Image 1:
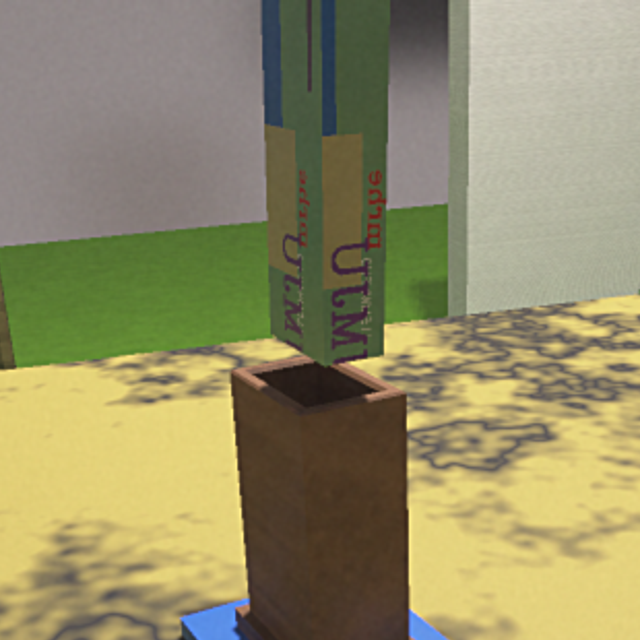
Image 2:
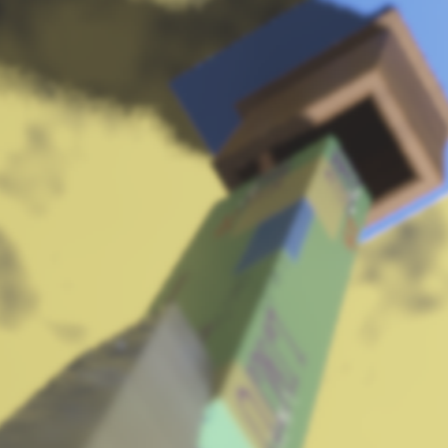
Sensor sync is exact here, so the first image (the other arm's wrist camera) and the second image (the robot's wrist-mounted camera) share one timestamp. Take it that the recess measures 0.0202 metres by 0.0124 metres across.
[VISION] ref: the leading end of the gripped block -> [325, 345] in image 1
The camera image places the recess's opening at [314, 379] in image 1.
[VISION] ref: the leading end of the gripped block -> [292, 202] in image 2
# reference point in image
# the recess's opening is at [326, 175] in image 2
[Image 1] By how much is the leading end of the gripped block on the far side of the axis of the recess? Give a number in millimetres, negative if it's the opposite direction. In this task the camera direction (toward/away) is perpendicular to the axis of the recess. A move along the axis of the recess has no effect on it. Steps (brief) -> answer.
Image 1: tip at [325, 345], recess at [314, 379]
Image 2: tip at [292, 202], recess at [326, 175]
Let g be the gap along the axis, d the offset away from image 1's camera, and s the offset to the right in image 1
s ≈ 1.9 mm
In image 1 it looks 4.9 mm out along the axis: 0.95 g + 0.31 d = 4.9
In image 2 it looks -2.7 mm across the axis (right is positive): 0.9 d + 0.44 s = -2.7
Solving: g = 6.4 mm, d = -3.9 mm
=> -3.9
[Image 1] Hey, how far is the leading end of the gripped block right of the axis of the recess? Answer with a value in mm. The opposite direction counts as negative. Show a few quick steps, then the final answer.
Tip at [325, 345], recess at [314, 379]
Gap along the axis ≈ 6.5 mm
Pushed straight in, it lands at [327, 387]
Its miss has a component of 12.6 px right
Scale that way ≈ 6.64 px/mm
Offset = 12.6 / 6.64 = 1.9 mm
=> 1.9
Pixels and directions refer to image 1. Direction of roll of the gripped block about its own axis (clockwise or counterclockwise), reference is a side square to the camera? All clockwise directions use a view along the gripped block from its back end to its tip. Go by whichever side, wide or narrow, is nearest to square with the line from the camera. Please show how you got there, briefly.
Across its tip, its midline runs from [295, 350] to [353, 340]
Square to the camera, that would run from [292, 345] to [358, 345]
So it's rolled about 28° counterclockwise
=> Counterclockwise
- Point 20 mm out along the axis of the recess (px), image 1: [307, 247]
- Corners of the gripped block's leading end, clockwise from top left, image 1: [270, 335], [326, 326], [383, 356], [323, 366]
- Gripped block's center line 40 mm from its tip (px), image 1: [323, 49]
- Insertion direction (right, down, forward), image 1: [0.05, 0.91, 0.41]
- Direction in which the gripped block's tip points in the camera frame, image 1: [0.01, 0.91, 0.42]
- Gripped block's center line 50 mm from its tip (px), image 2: [233, 332]
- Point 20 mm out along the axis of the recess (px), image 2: [312, 209]
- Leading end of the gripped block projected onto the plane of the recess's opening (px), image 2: [297, 191]
